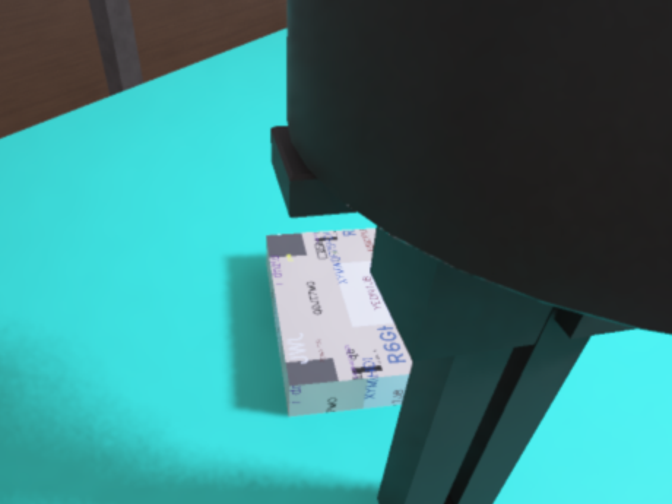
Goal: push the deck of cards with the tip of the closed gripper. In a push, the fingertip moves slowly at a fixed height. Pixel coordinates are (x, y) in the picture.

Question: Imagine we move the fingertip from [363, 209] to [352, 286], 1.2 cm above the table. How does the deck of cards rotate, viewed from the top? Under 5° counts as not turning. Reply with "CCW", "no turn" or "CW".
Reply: no turn

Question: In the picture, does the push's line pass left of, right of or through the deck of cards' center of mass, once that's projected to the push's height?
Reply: Through it

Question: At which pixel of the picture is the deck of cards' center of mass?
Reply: [349, 307]
